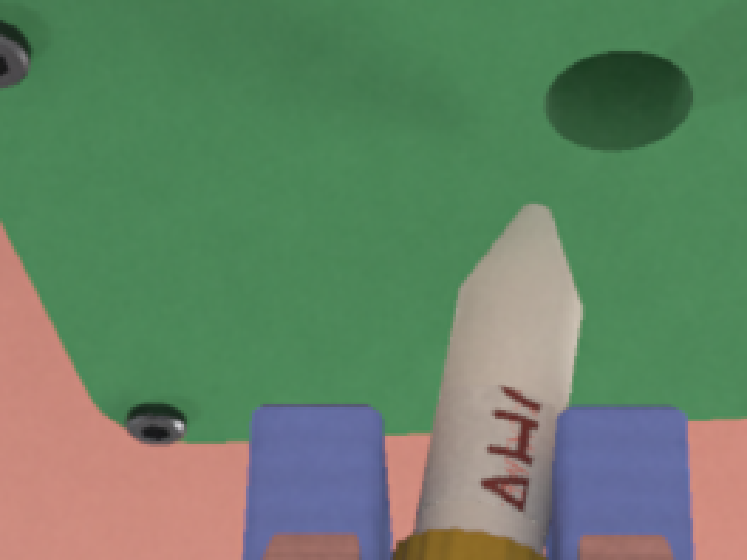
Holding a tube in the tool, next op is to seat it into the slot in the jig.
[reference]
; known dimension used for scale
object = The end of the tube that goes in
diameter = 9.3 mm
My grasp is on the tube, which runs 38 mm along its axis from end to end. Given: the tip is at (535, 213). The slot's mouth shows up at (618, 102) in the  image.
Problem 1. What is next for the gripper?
Tilt the tube's tail end 10 deg right, pivoting on its tip. Shift the tube 6.7 mm right and 6.2 mm towards the camera. Then guide it straight in.
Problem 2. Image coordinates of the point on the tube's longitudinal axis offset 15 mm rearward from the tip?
(507, 380)
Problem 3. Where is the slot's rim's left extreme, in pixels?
(544, 107)
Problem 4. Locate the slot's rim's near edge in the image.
(617, 50)
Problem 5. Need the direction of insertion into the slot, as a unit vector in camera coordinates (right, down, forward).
[-0.02, -0.90, 0.43]
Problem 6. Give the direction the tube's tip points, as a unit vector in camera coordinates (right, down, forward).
[0.15, -0.90, 0.41]
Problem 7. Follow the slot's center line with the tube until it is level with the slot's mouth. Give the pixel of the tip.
(533, 162)
